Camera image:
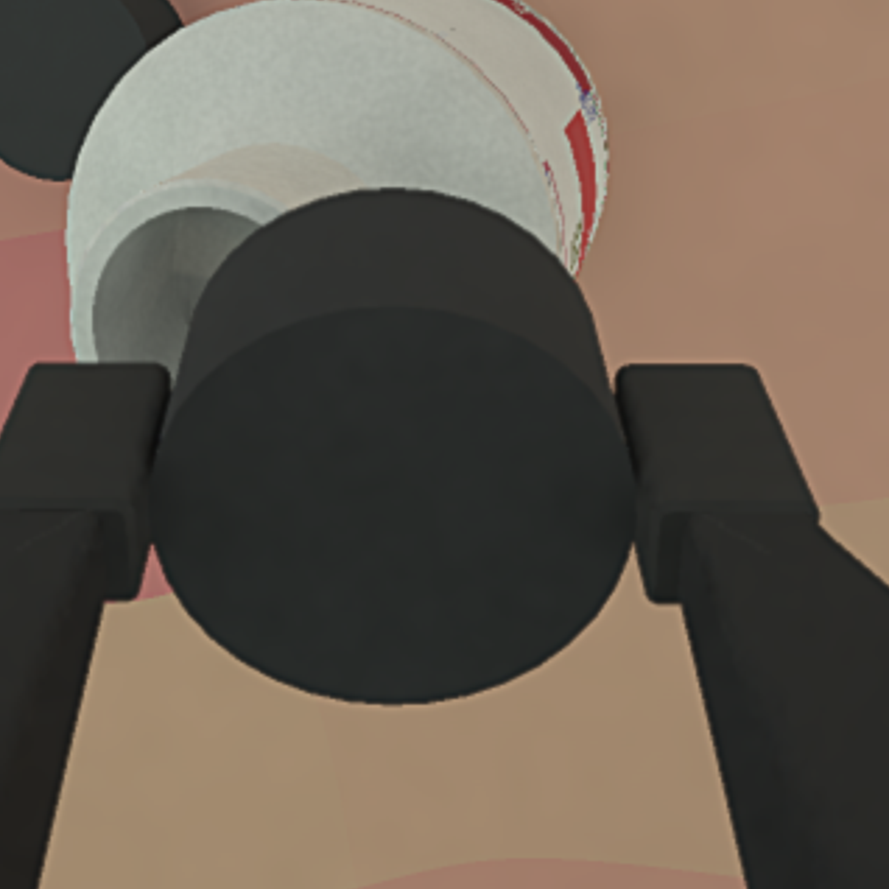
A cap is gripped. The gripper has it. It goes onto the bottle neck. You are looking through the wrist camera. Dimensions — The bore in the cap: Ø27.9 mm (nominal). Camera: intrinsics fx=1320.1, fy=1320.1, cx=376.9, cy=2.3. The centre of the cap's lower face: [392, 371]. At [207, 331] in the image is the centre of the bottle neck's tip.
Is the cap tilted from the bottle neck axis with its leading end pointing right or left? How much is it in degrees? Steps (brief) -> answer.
Leading end at [392, 371]
10 mm back along its center line: [392, 458]
If it were straight, that would be at [357, 420]
The difference has a component of 32.7 px right
At about 14.14 px/mm, that's 32.7 / 14.14 = 2.3 mm
Its back end leans asin(2.3 / 10) = 13° that way, so its leading end points left
Answer: left, 13 deg
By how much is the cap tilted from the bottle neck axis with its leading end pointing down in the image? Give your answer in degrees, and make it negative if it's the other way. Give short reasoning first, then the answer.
Leading end at [392, 371]
10 mm back along its center line: [392, 458]
If it were straight, that would be at [357, 420]
The difference has a component of 38.0 px down in the image
At about 14.19 px/mm, that's 38.0 / 14.19 = 2.7 mm
Its back end leans asin(2.7 / 10) = 16° that way, so its leading end points up in the image
Answer: -16
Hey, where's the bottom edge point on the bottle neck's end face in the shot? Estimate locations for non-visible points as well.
[208, 475]
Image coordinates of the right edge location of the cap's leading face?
[600, 360]
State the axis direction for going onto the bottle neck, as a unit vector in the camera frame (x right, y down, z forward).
[0.25, -0.06, 0.97]
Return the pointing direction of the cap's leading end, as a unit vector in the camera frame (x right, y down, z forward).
[0.01, -0.33, 0.94]
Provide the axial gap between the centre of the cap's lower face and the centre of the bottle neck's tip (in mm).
7.9 mm
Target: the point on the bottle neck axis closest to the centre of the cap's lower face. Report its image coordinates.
[169, 361]
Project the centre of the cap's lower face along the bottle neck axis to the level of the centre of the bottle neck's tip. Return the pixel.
[415, 339]
